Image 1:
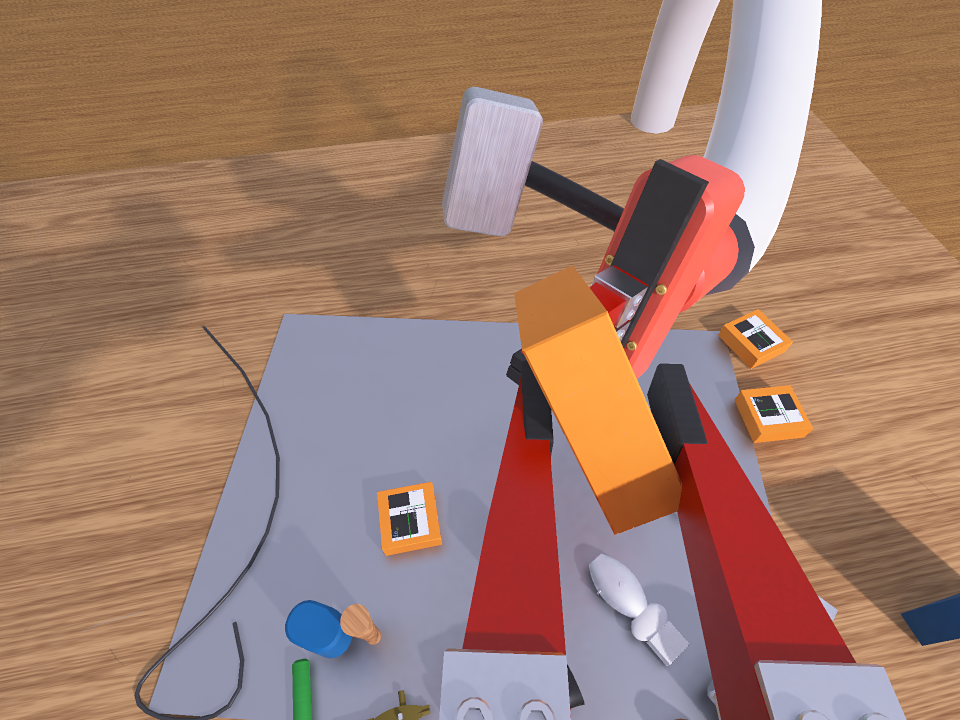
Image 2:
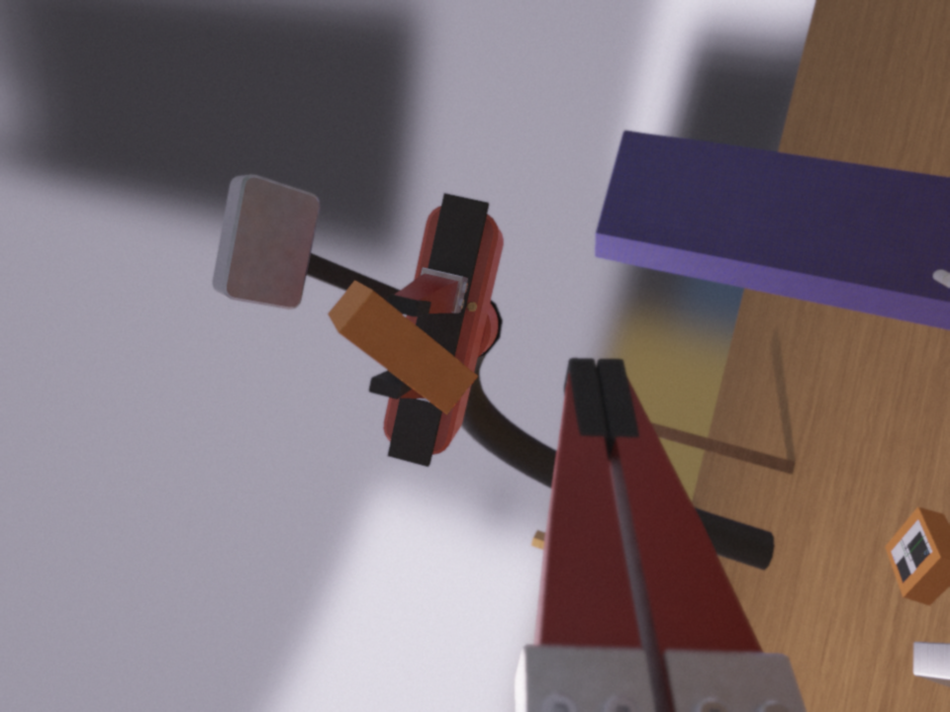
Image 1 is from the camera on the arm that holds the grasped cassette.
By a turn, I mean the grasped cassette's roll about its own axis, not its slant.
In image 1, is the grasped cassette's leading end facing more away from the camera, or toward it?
away
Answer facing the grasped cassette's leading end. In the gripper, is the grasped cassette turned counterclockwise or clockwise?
clockwise
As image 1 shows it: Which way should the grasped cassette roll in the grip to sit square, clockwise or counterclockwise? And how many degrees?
clockwise, 27 degrees
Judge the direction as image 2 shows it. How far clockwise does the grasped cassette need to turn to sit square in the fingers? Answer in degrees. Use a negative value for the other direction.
-27
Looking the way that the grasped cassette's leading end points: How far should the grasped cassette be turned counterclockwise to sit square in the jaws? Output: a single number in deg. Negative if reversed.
-27
